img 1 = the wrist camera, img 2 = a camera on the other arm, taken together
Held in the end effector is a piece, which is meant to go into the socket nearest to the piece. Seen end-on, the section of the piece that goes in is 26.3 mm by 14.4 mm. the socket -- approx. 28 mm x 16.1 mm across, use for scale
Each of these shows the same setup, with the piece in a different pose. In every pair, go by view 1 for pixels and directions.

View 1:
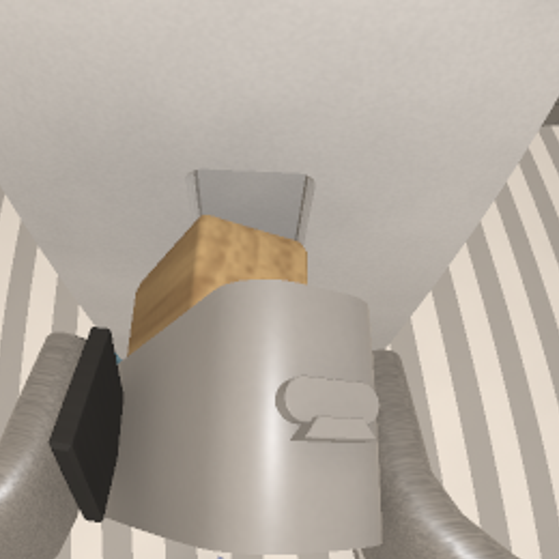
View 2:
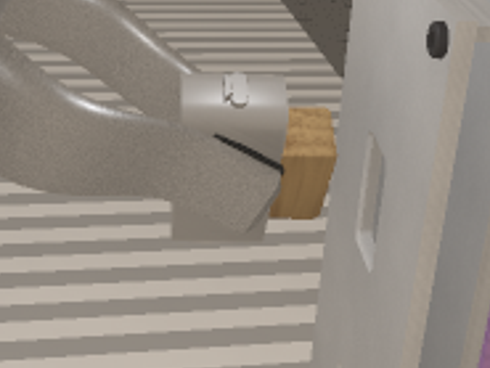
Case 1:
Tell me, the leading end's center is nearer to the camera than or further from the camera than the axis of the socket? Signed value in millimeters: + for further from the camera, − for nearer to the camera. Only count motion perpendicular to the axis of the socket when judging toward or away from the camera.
-6.7

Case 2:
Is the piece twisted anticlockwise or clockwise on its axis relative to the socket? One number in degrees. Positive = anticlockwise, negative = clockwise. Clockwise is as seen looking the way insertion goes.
-27

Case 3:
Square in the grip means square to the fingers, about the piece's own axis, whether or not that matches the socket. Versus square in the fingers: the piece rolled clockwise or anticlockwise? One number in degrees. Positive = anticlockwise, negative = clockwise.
-27
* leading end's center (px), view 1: (212, 267)

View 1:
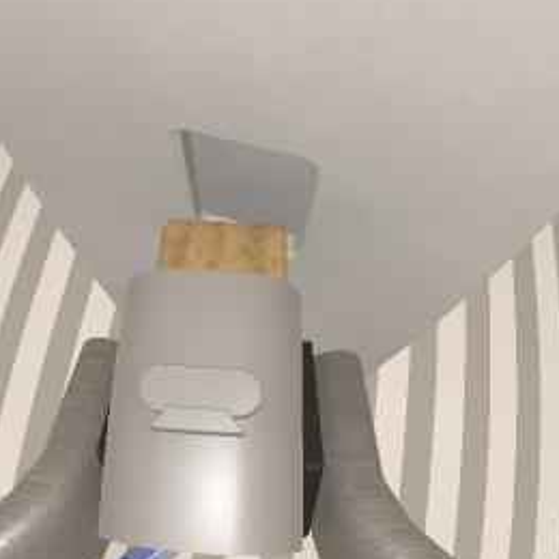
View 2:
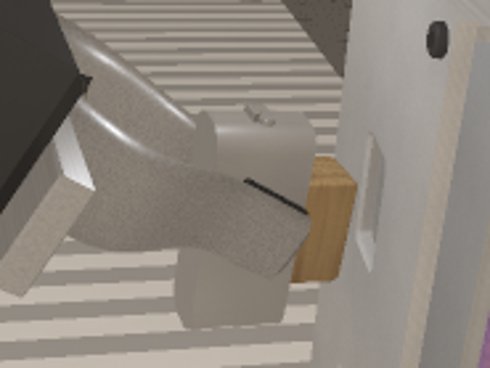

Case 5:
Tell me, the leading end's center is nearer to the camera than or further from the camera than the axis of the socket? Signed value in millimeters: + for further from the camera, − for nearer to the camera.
4.7

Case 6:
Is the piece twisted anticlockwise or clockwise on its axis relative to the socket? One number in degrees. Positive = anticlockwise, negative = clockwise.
1

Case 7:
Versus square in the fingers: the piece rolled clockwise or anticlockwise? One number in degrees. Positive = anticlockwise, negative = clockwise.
0
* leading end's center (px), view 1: (228, 267)

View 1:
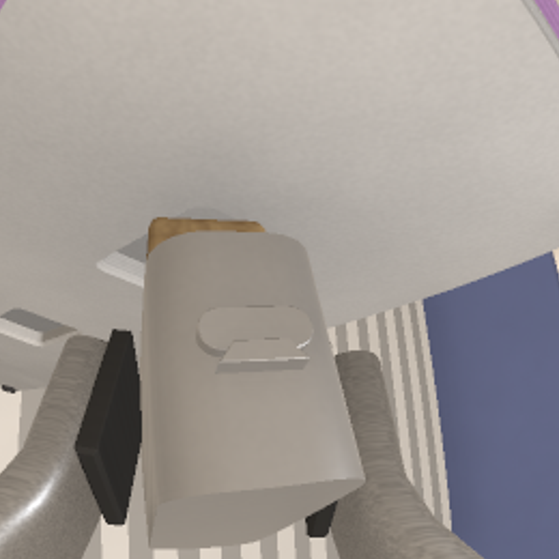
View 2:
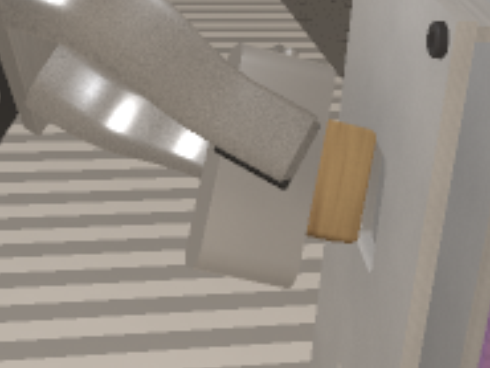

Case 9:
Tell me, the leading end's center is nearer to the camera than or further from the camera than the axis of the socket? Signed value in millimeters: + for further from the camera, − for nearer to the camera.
-3.0

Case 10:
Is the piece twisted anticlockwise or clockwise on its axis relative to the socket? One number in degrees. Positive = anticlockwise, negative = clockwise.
31

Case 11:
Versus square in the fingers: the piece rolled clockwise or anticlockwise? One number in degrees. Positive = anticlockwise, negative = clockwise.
-10
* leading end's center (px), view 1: (195, 276)

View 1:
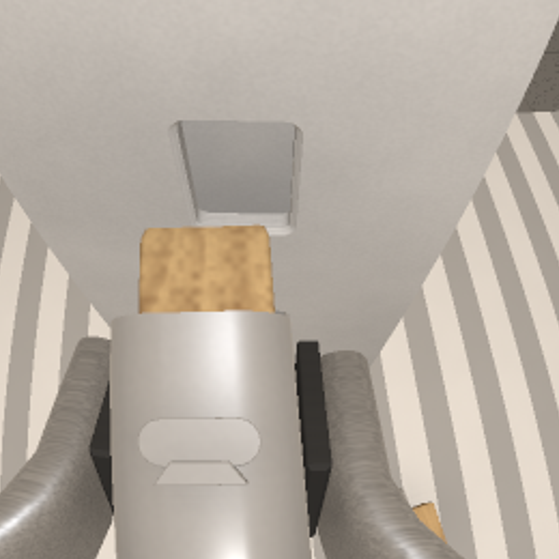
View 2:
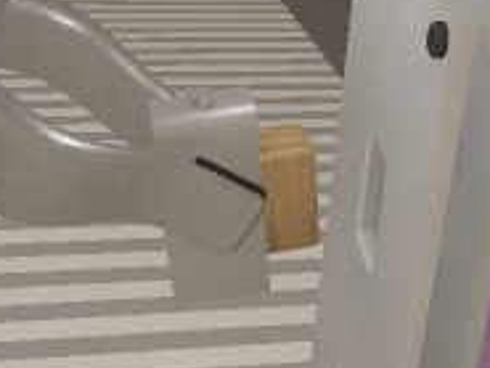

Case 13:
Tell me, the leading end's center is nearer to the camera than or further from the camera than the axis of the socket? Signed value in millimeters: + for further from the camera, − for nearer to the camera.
-2.5

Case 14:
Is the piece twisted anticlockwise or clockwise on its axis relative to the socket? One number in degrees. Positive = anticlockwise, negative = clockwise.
-2

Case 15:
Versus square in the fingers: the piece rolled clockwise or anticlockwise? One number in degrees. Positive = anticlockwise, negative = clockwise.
0
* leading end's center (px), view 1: (210, 261)

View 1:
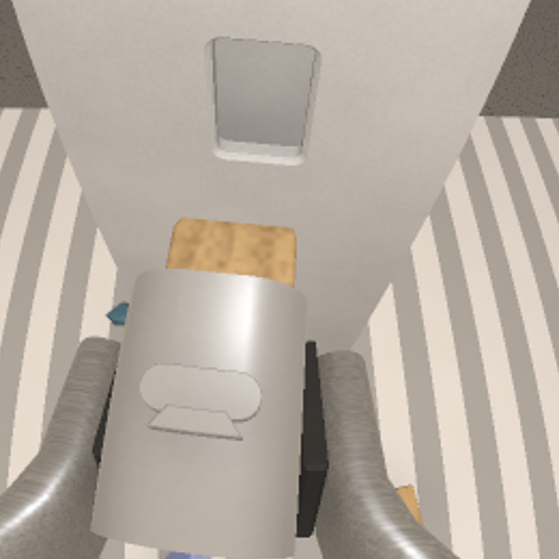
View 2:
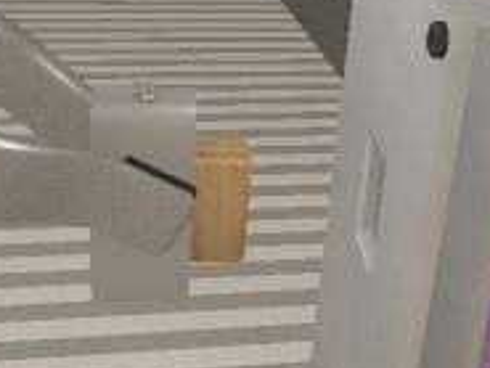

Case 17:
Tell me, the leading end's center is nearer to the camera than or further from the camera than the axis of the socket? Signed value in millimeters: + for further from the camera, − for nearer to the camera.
0.1

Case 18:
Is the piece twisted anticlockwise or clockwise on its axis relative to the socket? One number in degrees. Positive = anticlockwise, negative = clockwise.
0

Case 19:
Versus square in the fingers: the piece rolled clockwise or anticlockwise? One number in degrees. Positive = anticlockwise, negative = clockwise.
0
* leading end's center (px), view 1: (237, 268)
